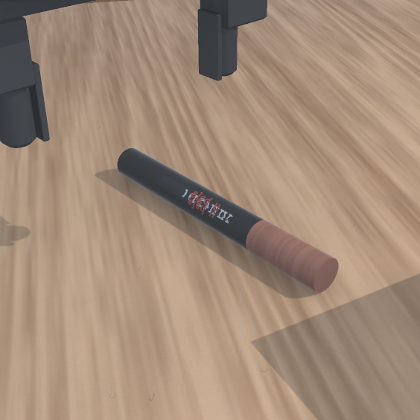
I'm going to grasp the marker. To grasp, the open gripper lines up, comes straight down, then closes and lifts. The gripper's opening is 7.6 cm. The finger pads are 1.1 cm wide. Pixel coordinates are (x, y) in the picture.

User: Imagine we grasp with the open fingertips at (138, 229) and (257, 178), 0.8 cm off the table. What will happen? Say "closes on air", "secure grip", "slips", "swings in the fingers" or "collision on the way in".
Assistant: secure grip
